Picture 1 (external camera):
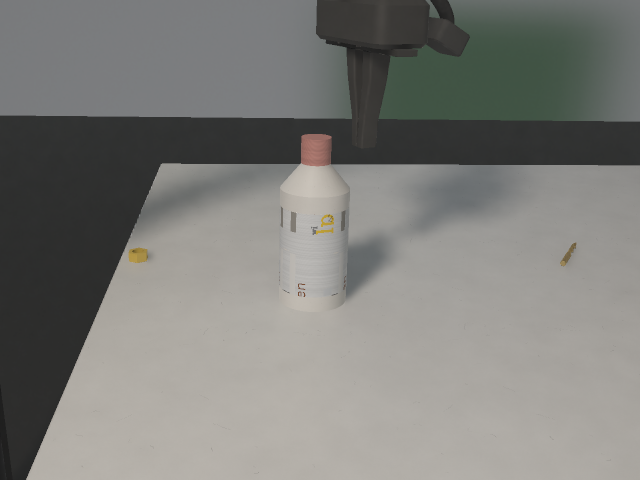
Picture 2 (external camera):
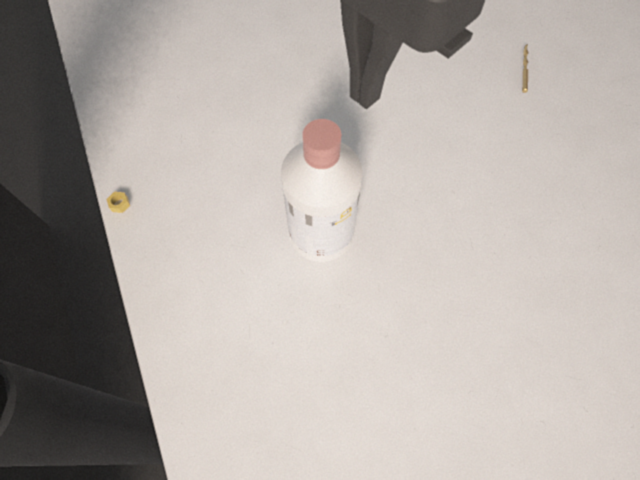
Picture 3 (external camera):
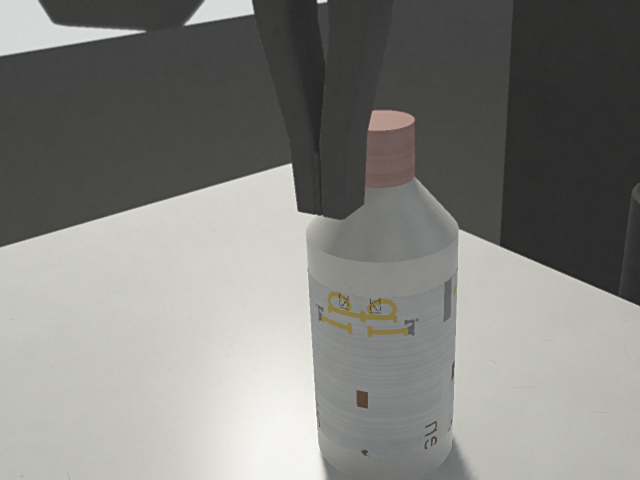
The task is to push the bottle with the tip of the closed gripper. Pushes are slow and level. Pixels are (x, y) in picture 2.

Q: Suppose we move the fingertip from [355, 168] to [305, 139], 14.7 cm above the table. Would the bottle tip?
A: Yes.
